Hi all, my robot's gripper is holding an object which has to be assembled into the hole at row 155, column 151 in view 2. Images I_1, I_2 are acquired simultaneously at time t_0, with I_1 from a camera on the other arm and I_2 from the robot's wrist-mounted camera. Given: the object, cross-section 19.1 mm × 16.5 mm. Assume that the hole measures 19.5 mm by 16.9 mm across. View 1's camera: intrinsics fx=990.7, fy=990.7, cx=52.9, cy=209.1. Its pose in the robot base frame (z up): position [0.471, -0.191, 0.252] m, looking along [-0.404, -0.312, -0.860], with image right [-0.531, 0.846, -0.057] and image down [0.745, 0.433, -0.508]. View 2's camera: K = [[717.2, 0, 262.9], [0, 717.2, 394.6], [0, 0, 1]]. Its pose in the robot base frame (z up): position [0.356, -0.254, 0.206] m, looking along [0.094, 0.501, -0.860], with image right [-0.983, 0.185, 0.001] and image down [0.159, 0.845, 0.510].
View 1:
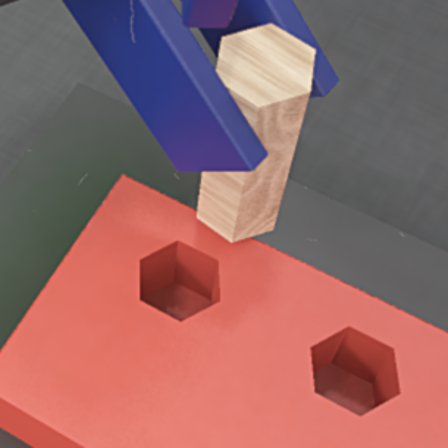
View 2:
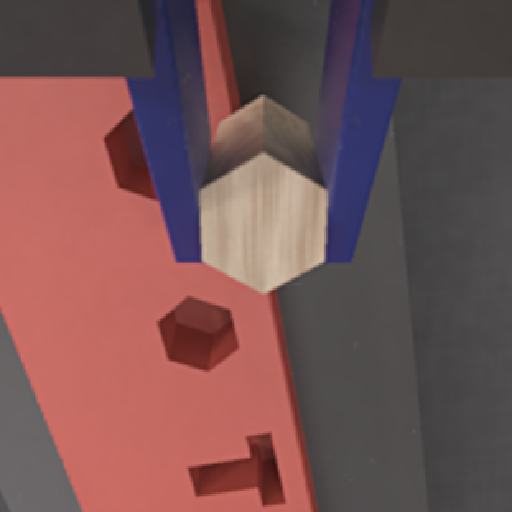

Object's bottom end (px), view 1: (237, 204)
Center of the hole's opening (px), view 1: (179, 280)
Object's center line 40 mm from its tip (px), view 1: (259, 93)
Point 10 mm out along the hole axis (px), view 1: (182, 258)
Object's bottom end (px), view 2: (263, 149)
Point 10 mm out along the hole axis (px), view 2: (144, 167)
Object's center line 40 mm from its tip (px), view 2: (263, 208)
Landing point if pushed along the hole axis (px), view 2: (263, 146)
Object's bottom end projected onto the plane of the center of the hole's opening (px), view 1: (236, 209)
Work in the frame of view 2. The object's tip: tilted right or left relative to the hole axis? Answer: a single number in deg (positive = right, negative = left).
0
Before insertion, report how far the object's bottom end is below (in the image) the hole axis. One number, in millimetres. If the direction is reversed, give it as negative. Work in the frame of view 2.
-2
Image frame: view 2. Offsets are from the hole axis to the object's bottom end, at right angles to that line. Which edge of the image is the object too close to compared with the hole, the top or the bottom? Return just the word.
top
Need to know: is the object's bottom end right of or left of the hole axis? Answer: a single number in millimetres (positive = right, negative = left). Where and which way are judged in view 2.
+22
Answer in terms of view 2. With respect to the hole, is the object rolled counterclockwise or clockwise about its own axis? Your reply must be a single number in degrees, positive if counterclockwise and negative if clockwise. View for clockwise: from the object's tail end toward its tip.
-11
